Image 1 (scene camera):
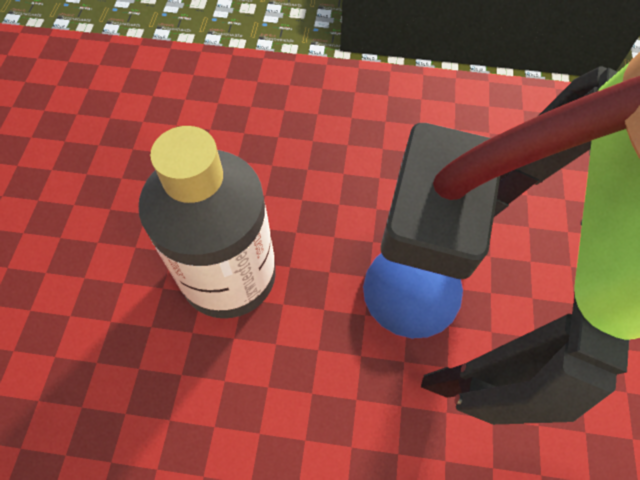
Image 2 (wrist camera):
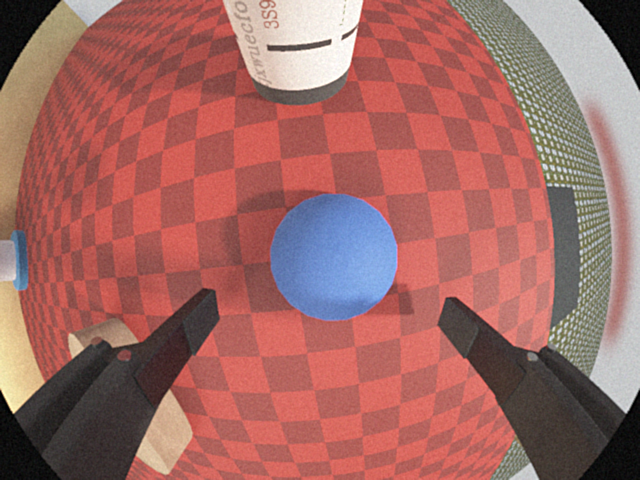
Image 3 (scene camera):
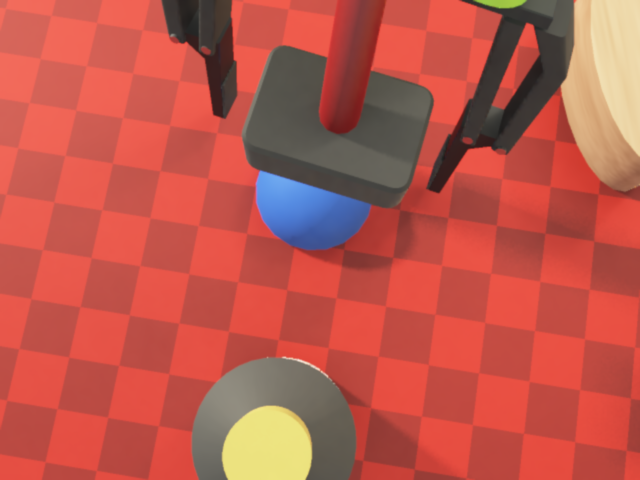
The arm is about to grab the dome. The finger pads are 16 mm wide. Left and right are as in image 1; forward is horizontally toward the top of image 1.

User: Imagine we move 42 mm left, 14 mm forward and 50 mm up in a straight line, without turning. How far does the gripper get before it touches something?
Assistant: All the way
